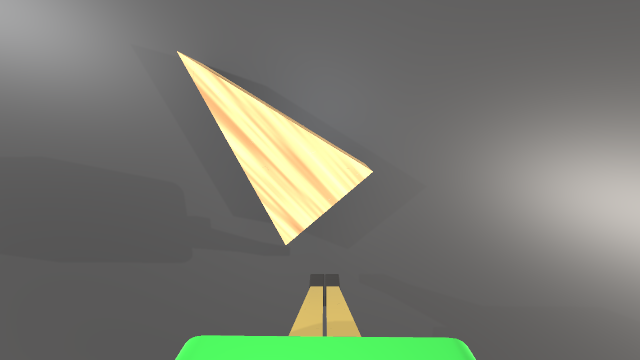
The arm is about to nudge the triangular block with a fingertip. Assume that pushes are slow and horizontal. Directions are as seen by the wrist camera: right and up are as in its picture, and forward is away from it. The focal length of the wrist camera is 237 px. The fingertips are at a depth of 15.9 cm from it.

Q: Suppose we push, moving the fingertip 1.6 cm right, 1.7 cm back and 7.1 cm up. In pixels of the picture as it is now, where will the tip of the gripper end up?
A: (351, 172)

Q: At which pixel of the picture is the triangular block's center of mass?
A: (285, 158)

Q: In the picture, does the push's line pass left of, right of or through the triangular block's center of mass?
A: Right of it

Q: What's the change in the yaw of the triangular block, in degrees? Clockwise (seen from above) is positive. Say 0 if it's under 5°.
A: -21
